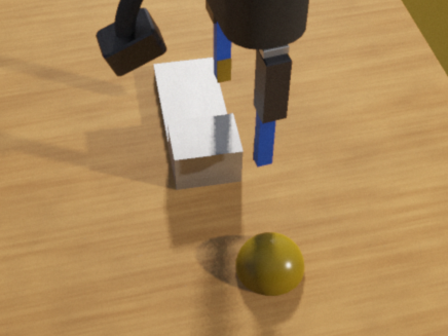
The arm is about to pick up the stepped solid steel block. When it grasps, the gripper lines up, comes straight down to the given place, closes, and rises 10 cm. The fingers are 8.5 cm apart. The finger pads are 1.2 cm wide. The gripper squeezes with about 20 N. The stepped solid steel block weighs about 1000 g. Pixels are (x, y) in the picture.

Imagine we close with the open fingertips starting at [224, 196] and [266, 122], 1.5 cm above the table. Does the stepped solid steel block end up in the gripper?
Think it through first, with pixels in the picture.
Way in: clear.
The fingers overlap it by 2.0 cm from their tips.
They meet a corner or a slope.
That's too steep for friction to hold.
Answer: No.
